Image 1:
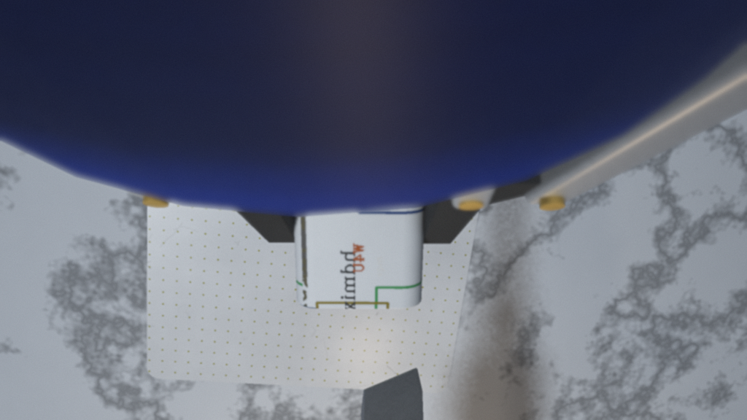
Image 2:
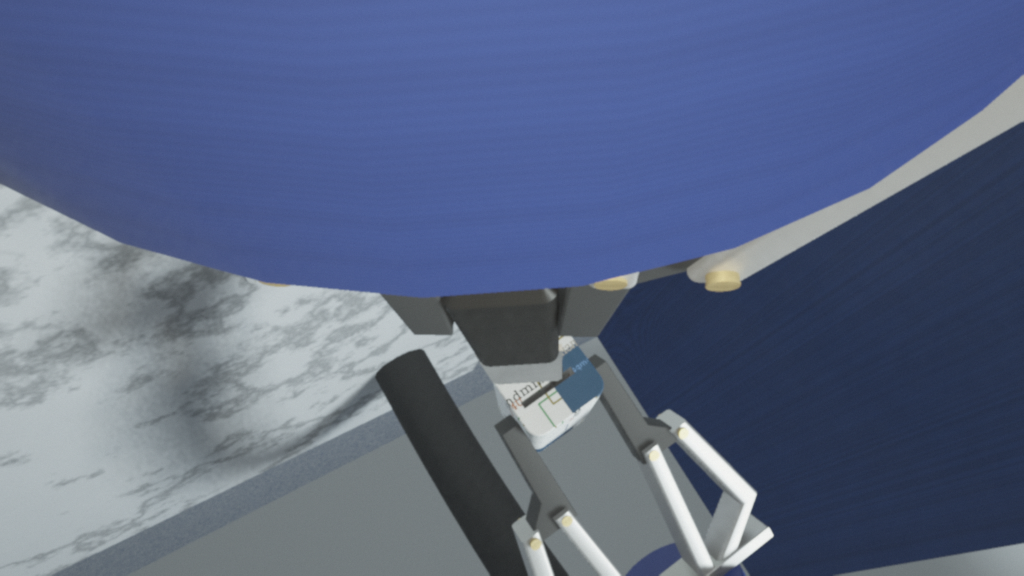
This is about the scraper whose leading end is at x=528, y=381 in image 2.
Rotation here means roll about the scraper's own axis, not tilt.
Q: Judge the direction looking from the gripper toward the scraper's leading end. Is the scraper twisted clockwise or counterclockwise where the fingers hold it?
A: counterclockwise

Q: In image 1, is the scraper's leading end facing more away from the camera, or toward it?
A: toward
